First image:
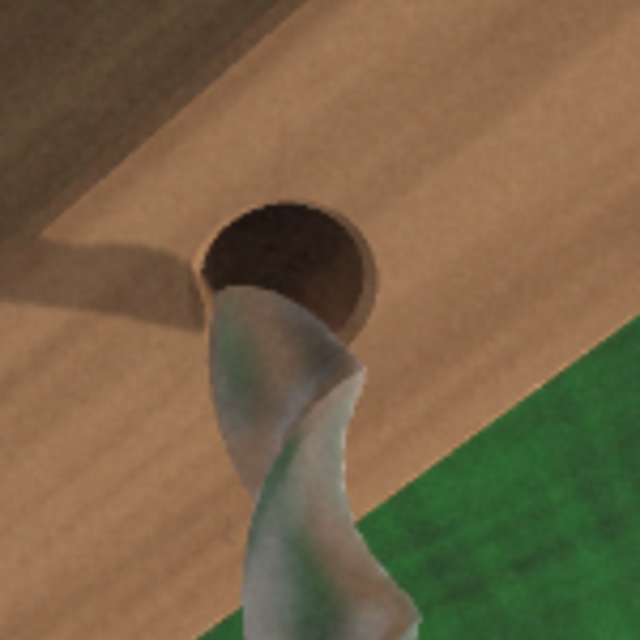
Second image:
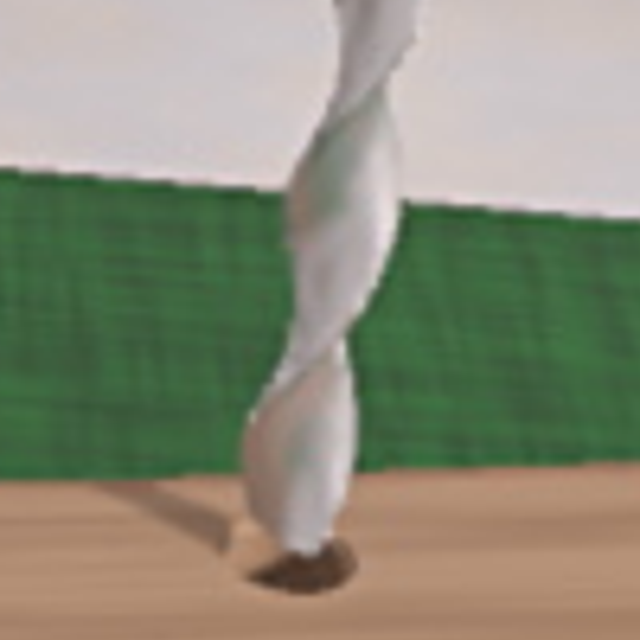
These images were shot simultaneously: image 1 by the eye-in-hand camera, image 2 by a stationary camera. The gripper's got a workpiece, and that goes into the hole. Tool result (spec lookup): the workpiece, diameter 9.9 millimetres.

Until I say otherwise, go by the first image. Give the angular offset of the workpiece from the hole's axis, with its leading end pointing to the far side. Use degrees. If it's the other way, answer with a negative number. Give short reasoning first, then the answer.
Leading end at (279, 331)
20 mm back along its center line: (312, 514)
If it were straight, that would be at (310, 521)
The difference has a component of 6.9 px to the near side
At about 14.06 px/mm, that's 6.9 / 14.06 = 0.5 mm
Its back end leans asin(0.5 / 20) = 1° that way, so its leading end points to the far side
Answer: 1
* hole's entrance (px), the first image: (283, 287)
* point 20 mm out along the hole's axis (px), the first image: (314, 471)
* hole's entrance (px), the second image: (288, 555)
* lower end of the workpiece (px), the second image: (283, 524)
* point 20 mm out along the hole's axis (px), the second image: (319, 364)
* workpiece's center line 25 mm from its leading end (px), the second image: (327, 279)
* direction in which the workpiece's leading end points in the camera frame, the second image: [-0.07, 0.89, 0.46]
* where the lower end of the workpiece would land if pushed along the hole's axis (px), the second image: (277, 558)
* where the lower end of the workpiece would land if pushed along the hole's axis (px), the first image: (274, 301)
